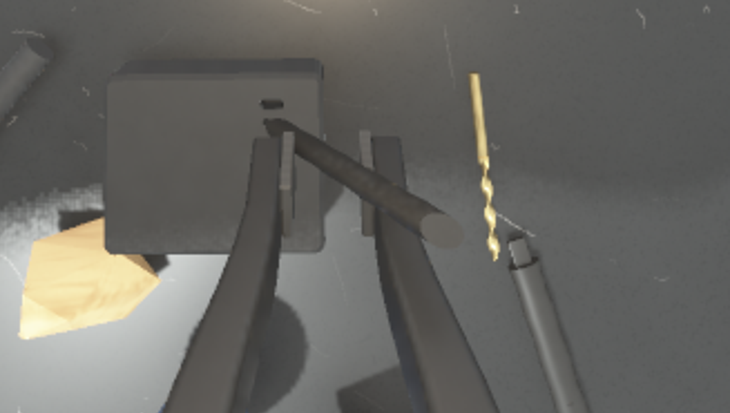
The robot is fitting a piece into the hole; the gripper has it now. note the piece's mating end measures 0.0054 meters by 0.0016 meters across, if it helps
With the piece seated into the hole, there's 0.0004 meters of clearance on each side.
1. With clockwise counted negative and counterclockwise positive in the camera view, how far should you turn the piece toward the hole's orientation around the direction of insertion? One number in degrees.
+28°
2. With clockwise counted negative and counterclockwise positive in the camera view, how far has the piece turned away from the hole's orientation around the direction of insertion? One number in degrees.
-28°
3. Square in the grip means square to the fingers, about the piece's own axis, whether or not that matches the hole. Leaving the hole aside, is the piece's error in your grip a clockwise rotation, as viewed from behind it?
Yes
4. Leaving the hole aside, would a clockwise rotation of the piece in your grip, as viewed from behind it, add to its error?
Yes
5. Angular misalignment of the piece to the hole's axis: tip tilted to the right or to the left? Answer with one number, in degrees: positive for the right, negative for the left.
-24
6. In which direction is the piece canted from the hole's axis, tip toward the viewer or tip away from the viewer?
Away
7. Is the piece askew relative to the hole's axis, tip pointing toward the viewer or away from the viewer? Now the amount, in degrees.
Away, 10 degrees
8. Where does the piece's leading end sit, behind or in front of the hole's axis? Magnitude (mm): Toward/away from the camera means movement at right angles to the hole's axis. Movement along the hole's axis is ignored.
In front, 0.7 mm
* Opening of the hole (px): (271, 104)
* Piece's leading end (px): (272, 124)
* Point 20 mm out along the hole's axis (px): (265, 128)
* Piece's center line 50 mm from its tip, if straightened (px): (250, 217)
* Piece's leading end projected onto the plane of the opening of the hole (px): (276, 103)
